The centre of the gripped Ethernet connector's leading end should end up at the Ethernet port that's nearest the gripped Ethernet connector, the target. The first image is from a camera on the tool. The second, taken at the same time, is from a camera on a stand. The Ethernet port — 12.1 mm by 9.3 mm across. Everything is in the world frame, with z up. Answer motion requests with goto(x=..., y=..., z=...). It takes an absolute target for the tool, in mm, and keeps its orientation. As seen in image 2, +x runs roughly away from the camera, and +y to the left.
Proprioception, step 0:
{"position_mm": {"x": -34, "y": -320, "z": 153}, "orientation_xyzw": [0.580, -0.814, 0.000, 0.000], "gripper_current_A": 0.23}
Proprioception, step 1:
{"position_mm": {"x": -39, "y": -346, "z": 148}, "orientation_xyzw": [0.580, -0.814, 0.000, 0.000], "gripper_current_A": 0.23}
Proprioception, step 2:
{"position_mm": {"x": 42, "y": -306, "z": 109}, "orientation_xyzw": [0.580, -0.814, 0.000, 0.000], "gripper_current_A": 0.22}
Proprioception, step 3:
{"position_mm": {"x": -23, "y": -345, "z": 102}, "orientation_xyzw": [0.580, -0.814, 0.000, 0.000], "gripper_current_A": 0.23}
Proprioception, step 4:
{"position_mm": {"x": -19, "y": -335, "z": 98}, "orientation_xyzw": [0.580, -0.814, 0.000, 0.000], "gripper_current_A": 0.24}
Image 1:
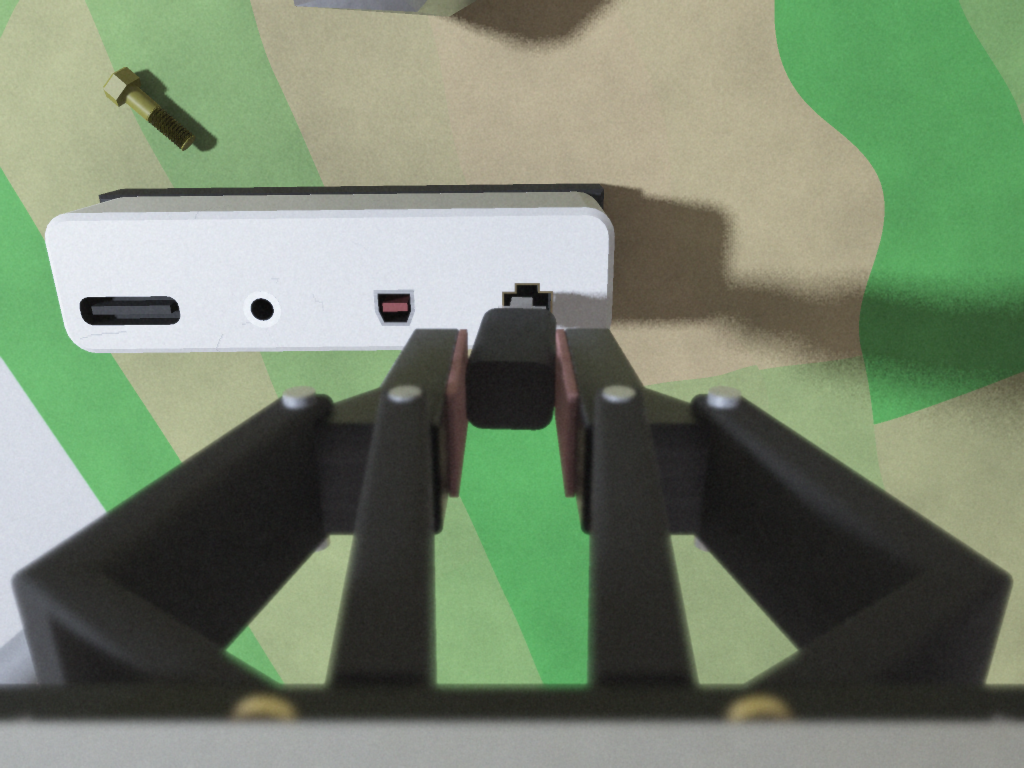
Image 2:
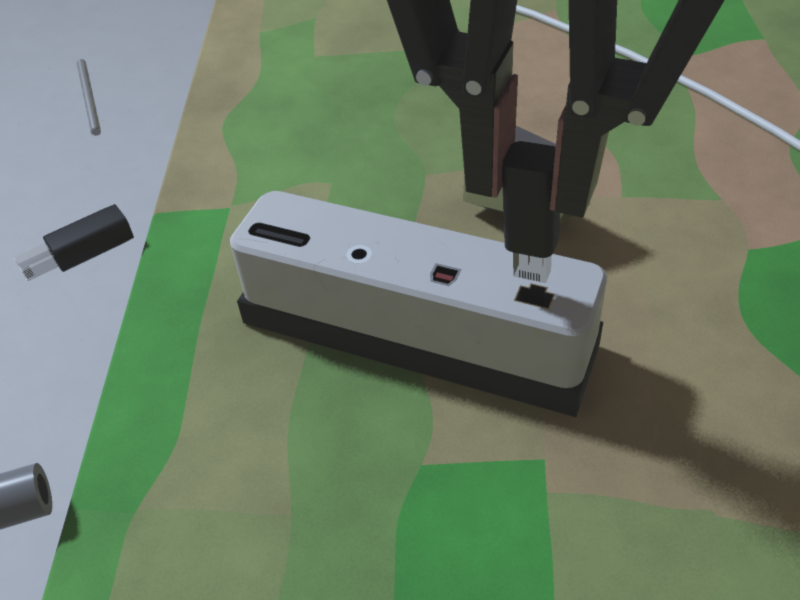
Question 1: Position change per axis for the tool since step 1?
{"x": 20, "y": 11, "z": -50}

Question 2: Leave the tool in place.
goto(x=-19, y=-335, z=98)

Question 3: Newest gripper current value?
0.24 A

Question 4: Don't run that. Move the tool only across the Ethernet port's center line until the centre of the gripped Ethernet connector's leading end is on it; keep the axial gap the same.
goto(x=-20, y=-336, z=98)
